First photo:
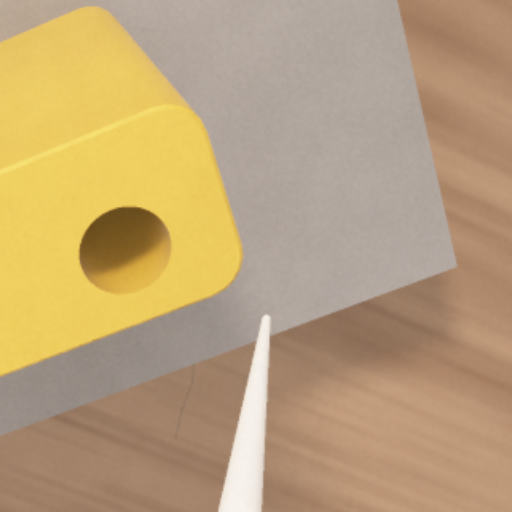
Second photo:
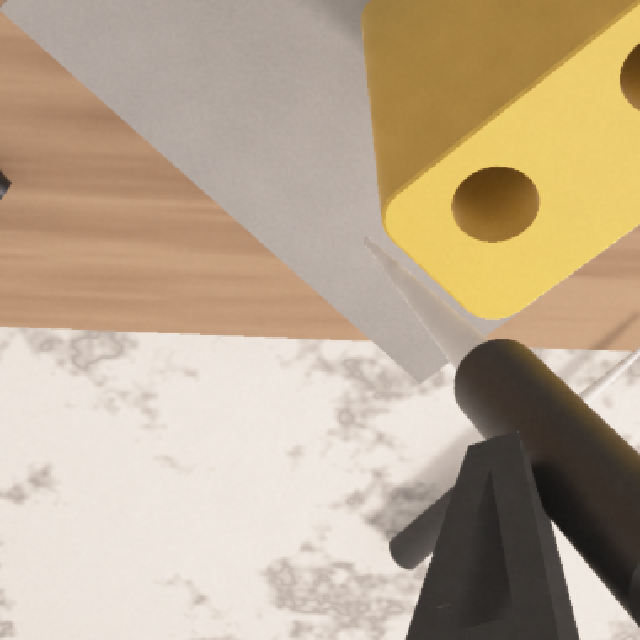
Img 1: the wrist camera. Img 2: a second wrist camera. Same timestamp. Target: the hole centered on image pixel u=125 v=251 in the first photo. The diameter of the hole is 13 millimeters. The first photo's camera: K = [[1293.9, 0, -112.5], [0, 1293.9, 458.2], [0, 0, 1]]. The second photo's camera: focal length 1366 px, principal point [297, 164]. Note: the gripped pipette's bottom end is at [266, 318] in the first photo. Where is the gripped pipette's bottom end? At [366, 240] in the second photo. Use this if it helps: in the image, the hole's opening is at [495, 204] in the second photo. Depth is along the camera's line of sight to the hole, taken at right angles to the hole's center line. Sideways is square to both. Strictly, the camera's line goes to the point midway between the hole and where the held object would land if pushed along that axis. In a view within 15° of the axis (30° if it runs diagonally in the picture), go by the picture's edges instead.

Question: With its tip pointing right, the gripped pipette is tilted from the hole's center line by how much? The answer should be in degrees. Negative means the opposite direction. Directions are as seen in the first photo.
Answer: 19
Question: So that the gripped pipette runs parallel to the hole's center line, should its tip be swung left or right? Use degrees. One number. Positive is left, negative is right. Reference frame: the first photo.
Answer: 19
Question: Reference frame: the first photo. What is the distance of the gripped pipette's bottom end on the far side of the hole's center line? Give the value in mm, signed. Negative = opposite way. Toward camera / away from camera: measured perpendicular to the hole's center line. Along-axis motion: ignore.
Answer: 15.3
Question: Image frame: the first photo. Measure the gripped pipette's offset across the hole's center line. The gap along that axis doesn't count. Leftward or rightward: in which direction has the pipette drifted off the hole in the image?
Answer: Rightward
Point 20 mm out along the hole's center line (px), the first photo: [150, 304]
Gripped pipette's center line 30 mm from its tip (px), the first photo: [248, 449]
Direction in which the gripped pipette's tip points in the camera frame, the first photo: [0.29, -0.60, 0.75]
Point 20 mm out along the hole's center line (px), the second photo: [514, 280]
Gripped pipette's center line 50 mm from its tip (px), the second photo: [489, 373]
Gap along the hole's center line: 9.3 mm
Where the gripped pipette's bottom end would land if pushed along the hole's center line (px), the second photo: [363, 207]
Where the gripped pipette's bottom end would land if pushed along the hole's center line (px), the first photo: [249, 293]
